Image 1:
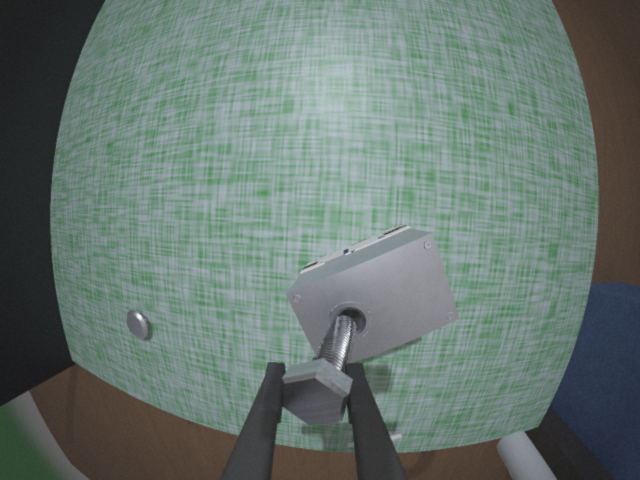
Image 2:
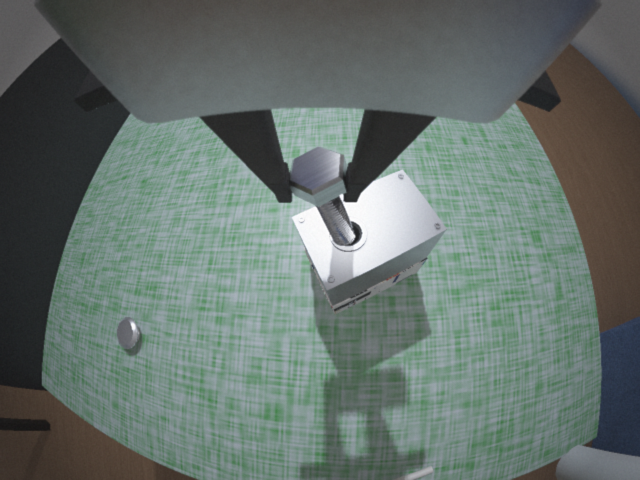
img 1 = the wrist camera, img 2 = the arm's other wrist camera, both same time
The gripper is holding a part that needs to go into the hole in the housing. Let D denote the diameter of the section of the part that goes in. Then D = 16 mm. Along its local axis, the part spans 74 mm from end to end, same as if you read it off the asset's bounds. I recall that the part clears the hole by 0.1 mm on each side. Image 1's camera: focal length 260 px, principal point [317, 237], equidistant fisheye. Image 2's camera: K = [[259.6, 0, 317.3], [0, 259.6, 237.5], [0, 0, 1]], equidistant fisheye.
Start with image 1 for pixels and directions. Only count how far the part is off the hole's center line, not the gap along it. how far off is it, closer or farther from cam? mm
farther, 3 mm

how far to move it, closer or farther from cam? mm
closer, 3 mm

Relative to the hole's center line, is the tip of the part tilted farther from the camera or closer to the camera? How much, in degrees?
0°

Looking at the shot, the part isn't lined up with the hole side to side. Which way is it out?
Left

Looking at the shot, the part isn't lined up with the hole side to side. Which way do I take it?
Right

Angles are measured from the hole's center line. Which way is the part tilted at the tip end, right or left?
Right
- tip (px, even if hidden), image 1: [343, 326]
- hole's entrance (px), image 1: [349, 322]
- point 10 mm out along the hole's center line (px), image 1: [349, 328]
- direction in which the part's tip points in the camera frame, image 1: [0.25, -0.08, 0.97]
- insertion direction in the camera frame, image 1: [0.11, -0.08, 0.99]
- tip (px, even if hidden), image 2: [343, 236]
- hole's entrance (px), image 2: [348, 233]
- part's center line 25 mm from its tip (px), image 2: [336, 218]
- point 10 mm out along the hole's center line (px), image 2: [348, 226]
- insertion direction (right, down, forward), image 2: [0.11, 0.42, 0.90]
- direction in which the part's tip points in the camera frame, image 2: [0.25, 0.41, 0.88]
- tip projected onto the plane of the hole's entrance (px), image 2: [343, 236]
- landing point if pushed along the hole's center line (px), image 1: [343, 325]

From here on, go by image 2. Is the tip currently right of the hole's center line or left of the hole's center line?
left

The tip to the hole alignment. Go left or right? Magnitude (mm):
4 mm right
